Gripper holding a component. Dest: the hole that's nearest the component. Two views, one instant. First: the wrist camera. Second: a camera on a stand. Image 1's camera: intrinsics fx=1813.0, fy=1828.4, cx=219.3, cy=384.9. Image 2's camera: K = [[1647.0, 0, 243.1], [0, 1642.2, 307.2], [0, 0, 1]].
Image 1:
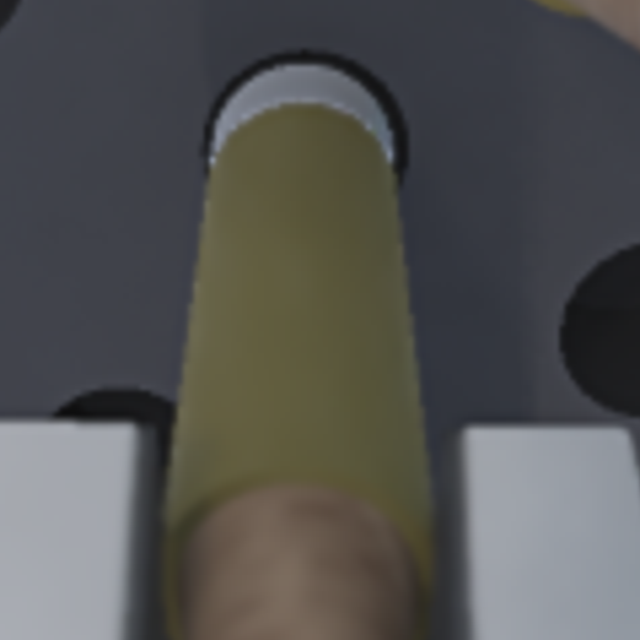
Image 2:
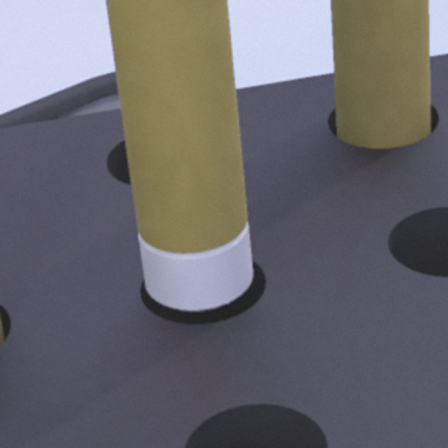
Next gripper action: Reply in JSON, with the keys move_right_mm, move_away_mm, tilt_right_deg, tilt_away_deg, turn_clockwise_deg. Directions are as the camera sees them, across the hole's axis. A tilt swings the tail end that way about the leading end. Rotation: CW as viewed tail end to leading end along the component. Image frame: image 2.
{"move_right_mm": 0.5, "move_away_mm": 0.7, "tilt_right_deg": 0, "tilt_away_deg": 0, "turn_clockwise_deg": 0}
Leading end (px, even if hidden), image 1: [301, 147]
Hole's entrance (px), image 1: [305, 151]
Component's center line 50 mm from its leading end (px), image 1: [299, 414]
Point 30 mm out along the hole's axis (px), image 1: [305, 290]
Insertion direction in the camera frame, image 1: [0.04, -0.46, 0.89]
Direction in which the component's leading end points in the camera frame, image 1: [0.04, -0.46, 0.89]
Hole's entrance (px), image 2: [203, 285]
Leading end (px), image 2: [199, 282]
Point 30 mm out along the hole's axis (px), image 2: [182, 109]
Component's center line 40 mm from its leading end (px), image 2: [171, 40]
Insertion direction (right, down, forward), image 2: [0.08, 0.80, 0.60]
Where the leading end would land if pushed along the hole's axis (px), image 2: [200, 289]
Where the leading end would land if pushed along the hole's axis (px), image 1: [301, 142]
